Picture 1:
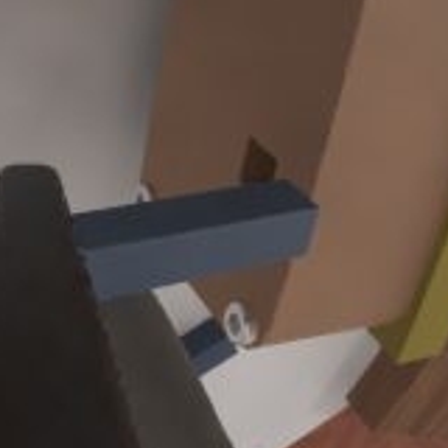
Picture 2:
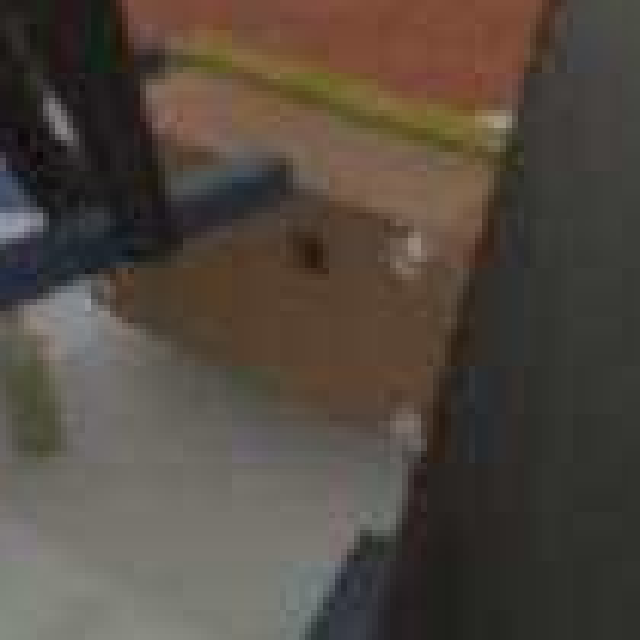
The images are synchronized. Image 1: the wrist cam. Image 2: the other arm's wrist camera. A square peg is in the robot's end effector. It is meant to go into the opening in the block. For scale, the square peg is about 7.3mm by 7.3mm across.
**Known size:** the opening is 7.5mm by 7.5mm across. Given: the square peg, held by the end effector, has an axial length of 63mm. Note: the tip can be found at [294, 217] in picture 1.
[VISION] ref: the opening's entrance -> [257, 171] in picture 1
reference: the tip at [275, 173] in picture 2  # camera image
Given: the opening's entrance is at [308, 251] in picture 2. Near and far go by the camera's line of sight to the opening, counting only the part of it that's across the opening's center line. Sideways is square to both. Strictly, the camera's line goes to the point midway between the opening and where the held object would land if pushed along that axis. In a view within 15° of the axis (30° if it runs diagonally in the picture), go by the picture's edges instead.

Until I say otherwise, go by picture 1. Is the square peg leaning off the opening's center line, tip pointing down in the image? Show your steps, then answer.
Tip at [294, 217]
20 mm back along its center line: [160, 242]
If it were straight, that would be at [153, 232]
The difference has a component of 10.3 px down in the image
At about 8.75 px/mm, that's 10.3 / 8.75 = 1.2 mm
Its back end leans asin(1.2 / 20) = 3° that way, so its tip points up in the image
Answer: No
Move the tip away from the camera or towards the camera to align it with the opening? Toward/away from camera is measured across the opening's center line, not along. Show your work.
Picture 1: tip at [294, 217], opening at [257, 171]
Picture 2: tip at [275, 173], opening at [308, 251]
Let g be the gap along the axis, d the offset away from picture 1's camera, and s the offset downward in picture 1
s ≈ 6.4 mm
In picture 1 it looks -4.2 mm out along the axis: 0.84 g + 0.55 d - 0.02 s = -4.2
In picture 2 it looks -13.8 mm across the axis (down is positive): 1.0 d + 0.09 s = -13.8
Solving: g = 4.6 mm, d = -14.4 mm
Answer: Away
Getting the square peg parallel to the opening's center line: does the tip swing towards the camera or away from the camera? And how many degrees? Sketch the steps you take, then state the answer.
If it were straight, the square peg would be seen about 55° from end-on
It's seen about 51° from end-on
Its back end leans 55 - 51 = 4° towards the camera, so its tip points away from the camera
Answer: Towards, 4°
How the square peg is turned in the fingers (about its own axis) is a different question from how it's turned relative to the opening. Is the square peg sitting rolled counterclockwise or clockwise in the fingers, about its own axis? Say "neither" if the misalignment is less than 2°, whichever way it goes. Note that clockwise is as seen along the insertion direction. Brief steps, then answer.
Across its tip, its midline runs from [288, 241] to [302, 192]
Square in the fingers, that would run from [290, 243] to [299, 190]
So it's rolled about 7° clockwise
Answer: Clockwise
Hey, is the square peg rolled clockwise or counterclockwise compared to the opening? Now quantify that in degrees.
0°
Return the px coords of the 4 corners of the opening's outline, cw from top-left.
[250, 134], [277, 161], [265, 208], [238, 180]
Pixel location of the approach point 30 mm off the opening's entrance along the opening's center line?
[58, 188]
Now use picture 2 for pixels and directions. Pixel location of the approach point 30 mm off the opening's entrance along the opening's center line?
[185, 321]
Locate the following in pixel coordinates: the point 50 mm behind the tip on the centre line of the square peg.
[49, 259]
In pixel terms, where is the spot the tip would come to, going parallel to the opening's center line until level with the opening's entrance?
[293, 163]
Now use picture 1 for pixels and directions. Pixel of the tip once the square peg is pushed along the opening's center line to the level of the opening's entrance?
[323, 213]
